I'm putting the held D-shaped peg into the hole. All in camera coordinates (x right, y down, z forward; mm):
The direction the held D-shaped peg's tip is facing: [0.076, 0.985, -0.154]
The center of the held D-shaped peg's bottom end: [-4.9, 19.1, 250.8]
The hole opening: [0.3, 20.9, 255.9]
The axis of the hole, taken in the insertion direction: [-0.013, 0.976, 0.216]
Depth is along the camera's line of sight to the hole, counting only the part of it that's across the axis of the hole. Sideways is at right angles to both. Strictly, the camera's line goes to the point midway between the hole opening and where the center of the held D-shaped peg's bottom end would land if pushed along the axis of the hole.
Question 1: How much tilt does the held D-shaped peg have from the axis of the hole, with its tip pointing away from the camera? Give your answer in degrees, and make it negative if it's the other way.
-21
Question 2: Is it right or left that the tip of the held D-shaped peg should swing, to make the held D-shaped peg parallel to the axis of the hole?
Left
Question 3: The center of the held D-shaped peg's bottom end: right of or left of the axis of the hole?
Left
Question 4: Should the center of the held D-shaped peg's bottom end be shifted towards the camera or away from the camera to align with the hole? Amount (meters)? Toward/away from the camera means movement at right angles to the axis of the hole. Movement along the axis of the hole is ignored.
Away, 0.005 m
